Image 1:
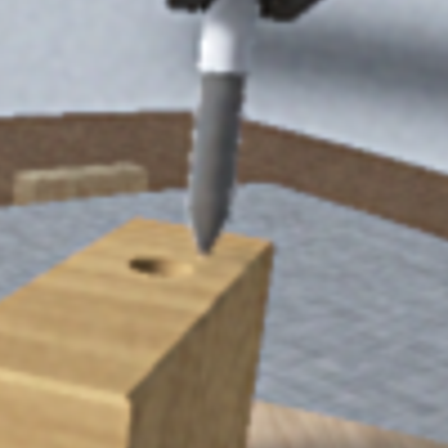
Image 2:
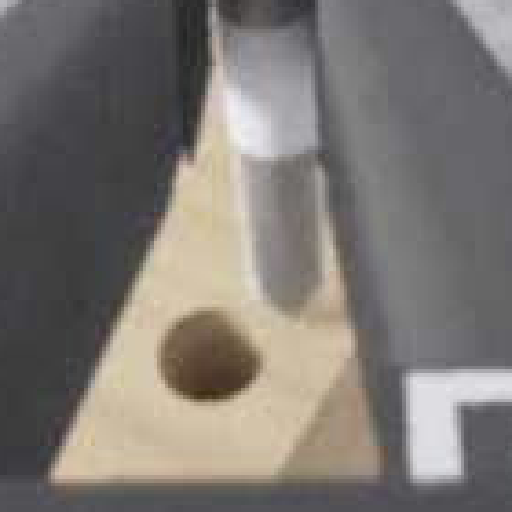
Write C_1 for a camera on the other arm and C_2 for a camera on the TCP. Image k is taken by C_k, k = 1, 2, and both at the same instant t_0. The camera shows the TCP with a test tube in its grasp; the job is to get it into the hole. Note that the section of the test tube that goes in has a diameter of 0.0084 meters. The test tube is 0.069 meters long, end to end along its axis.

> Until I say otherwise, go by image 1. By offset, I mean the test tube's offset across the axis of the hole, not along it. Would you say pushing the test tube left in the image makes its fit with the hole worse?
No
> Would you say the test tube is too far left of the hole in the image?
No
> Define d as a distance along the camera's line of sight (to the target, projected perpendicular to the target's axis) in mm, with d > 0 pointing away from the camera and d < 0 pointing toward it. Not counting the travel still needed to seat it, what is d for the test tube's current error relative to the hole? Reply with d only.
6.1
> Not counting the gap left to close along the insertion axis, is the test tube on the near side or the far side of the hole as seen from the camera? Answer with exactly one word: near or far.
far
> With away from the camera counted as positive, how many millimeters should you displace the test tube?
-6.1 mm
